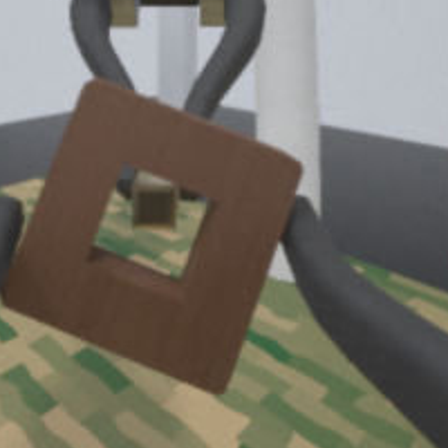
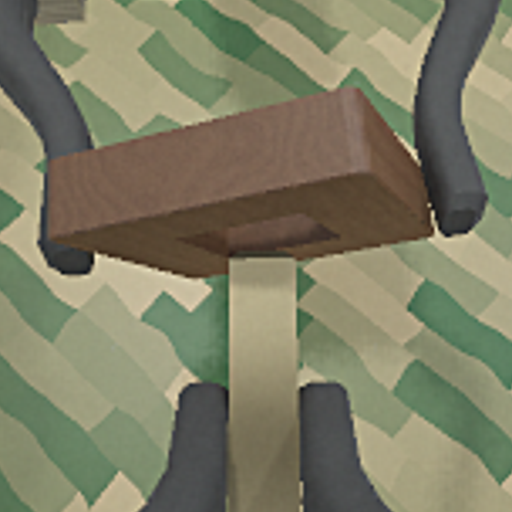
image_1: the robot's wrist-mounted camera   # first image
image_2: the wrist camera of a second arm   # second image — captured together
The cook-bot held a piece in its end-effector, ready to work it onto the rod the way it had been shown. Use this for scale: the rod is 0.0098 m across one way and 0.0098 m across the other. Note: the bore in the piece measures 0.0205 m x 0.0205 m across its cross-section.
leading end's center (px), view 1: (152, 215)
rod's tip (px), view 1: (153, 208)
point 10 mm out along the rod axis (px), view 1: (149, 221)
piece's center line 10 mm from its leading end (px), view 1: (153, 230)
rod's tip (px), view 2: (262, 256)
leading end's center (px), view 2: (262, 238)
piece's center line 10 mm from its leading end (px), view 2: (255, 177)
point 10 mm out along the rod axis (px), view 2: (262, 193)
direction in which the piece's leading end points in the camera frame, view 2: [0.11, 0.93, -0.36]
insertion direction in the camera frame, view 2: [0.01, 0.93, -0.36]
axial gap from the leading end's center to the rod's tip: 3.0 mm
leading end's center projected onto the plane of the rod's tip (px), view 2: (262, 257)
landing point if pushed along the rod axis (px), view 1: (153, 212)

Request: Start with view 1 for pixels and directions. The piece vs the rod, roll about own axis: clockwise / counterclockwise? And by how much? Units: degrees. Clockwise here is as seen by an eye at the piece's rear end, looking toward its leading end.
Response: 21.7° clockwise

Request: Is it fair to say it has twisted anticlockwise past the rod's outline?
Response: No

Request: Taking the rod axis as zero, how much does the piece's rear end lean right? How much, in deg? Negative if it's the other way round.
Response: 5.3

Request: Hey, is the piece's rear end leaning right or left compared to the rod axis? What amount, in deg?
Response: 5.3° right

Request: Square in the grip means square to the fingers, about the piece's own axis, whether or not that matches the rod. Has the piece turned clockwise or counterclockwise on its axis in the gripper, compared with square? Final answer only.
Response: clockwise
